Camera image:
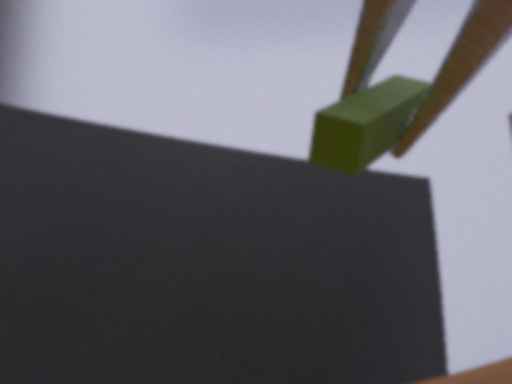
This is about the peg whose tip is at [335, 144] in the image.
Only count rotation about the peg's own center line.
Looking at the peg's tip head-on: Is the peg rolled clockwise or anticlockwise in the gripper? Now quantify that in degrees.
Anticlockwise, 20.0°
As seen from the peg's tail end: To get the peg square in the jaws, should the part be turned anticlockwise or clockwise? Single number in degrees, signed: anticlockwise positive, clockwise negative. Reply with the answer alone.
+20.0
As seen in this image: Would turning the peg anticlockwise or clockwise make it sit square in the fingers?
Clockwise
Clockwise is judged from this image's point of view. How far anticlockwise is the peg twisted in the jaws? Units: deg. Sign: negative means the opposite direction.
+20.0
